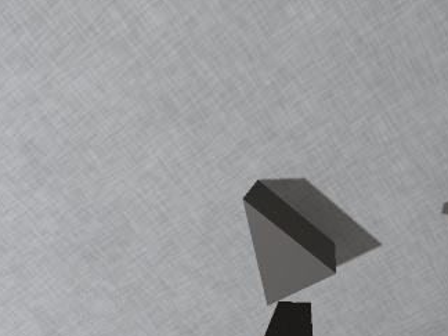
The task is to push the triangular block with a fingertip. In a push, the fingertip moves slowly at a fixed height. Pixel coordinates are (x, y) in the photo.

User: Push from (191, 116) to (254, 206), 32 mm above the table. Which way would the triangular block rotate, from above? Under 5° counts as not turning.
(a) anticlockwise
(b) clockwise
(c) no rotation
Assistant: c
